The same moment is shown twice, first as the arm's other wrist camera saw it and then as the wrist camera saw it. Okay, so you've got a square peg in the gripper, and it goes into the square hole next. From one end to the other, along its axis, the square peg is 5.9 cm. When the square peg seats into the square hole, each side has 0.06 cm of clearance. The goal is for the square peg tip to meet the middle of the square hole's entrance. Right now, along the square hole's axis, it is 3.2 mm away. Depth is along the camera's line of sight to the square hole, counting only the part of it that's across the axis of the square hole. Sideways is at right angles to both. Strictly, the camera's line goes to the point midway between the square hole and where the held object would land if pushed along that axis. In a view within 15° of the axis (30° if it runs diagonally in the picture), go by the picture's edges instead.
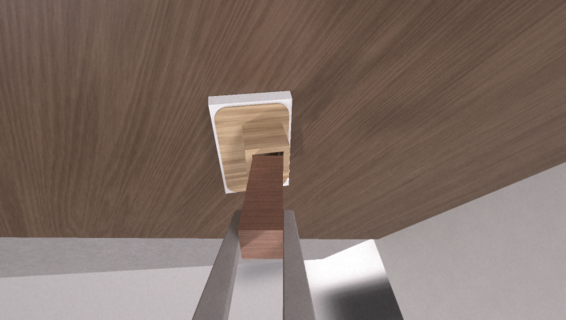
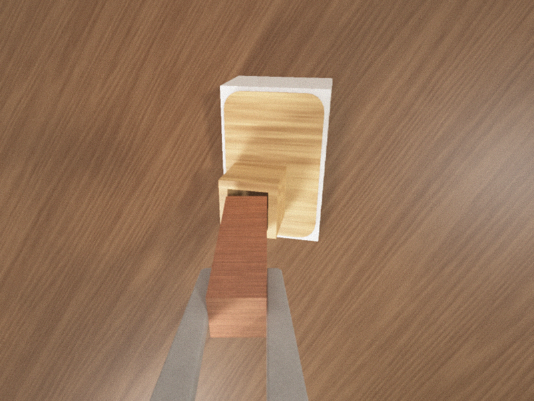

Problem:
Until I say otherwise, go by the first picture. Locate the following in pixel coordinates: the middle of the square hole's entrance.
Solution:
(268, 165)

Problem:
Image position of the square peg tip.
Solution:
(268, 168)

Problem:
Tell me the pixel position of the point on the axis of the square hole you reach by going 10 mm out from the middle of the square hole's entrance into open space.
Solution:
(270, 175)

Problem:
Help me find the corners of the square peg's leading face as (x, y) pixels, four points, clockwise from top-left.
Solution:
(252, 155), (282, 155), (282, 180), (254, 180)

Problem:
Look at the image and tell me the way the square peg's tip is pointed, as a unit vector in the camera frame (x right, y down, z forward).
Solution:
[0.00, -0.52, 0.85]

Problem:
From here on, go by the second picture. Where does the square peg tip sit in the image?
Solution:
(247, 213)

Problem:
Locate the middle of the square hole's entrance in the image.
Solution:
(247, 209)

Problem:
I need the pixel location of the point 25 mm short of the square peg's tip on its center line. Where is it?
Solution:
(243, 248)

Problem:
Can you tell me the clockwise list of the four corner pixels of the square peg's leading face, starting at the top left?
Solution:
(226, 196), (266, 196), (266, 229), (228, 229)

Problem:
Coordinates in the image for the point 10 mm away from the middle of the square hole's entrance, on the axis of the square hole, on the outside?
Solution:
(242, 219)

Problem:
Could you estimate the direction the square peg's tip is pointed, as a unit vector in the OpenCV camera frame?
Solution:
[0.00, -0.52, 0.85]

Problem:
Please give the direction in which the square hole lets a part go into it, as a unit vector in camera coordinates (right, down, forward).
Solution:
[0.19, -0.39, 0.90]

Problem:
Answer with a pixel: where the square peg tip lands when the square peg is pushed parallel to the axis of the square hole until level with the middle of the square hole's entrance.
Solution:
(248, 210)

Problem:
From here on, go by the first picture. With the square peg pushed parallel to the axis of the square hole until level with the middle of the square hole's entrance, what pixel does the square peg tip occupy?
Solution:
(267, 165)

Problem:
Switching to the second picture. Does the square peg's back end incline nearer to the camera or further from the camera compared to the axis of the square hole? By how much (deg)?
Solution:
Further, 2°

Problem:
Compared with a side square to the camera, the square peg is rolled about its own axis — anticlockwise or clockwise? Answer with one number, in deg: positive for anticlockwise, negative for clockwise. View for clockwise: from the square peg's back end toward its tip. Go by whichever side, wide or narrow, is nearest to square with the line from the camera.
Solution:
6

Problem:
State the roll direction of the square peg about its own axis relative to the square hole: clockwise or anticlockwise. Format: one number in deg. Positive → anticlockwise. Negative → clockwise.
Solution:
0

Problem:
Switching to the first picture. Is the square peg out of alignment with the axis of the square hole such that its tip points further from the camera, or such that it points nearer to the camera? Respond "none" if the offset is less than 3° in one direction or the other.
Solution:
Further

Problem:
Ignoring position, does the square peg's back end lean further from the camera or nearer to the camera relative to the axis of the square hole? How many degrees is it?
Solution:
Nearer, 10°
